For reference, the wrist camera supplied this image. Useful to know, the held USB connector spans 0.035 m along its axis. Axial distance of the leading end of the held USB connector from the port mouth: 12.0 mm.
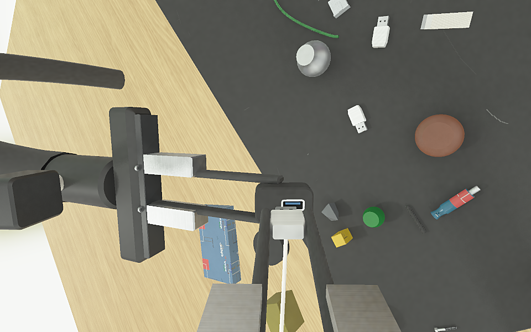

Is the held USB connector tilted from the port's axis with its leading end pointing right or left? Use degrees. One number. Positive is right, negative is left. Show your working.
Leading end at (285, 210)
30 mm back along its center line: (287, 228)
If it were straight, that would be at (290, 229)
The difference has a component of 2.6 px left
At about 2.04 px/mm, that's 2.6 / 2.04 = 1.3 mm
Its rear end leans asin(1.3 / 30) = 2° that way, so its leading end points right
=> +2
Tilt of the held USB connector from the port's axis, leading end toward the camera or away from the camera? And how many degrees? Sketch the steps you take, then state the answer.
Leading end at (285, 210)
30 mm back along its center line: (287, 228)
If it were straight, that would be at (290, 229)
The difference has a component of 1.6 px toward the camera
At about 1.95 px/mm, that's 1.6 / 1.95 = 0.8 mm
Its rear end leans asin(0.8 / 30) = 2° that way, so its leading end points away from the camera
=> away, 2°
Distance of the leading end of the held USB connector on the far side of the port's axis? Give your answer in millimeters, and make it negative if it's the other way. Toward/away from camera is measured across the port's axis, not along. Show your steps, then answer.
Leading end at (285, 210), port at (292, 205)
Gap along the axis ≈ 12.0 mm
Pushed straight in, it lands at (284, 204)
Its miss has a component of 3.1 px toward the camera
Scale that way ≈ 1.52 px/mm
Offset = 3.1 / 1.52 = 2.0 mm
=> -2.0
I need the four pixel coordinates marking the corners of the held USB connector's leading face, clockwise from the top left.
(275, 206), (296, 206), (296, 213), (275, 213)
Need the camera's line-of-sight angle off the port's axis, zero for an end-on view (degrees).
18°
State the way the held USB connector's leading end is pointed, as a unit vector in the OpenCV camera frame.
[0.04, -0.14, 0.99]
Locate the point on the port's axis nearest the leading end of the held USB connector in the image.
(295, 211)
